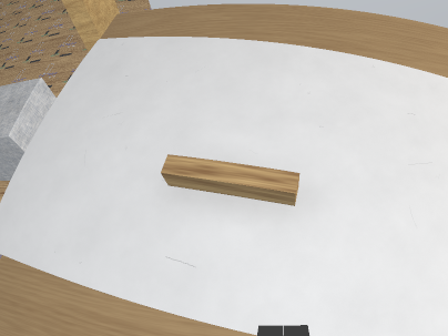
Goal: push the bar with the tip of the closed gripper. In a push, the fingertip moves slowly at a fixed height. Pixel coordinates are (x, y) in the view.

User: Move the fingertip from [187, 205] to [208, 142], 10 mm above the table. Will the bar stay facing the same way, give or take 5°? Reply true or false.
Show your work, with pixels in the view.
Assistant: In the view, it goes mostly up.
The center of mass is at [229, 179].
The push's line passes left of the center of mass.
Pushing up, left of the center of mass, turns it clockwise.
Answer: false
